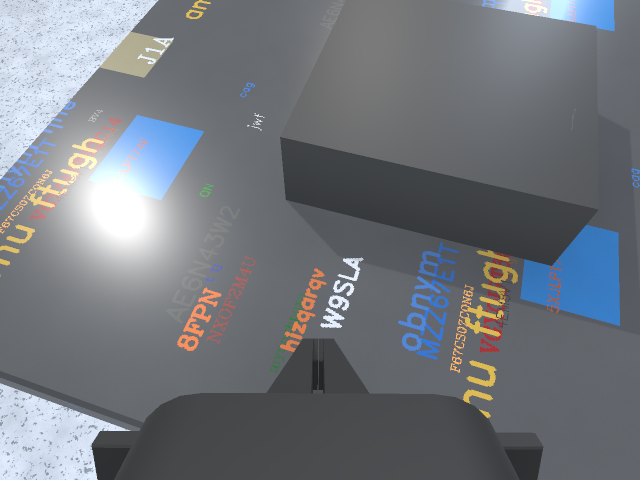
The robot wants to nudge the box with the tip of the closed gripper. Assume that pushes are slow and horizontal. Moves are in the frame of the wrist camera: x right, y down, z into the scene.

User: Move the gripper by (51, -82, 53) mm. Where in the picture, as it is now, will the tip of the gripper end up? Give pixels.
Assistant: (424, 156)

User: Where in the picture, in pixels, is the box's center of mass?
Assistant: (443, 111)

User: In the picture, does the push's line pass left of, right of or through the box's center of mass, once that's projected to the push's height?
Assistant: Through it

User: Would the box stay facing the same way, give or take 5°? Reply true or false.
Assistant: true

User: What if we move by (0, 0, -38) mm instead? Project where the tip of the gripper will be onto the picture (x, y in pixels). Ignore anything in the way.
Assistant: (317, 382)

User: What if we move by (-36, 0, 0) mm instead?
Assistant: (220, 352)

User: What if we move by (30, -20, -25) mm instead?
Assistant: (411, 307)
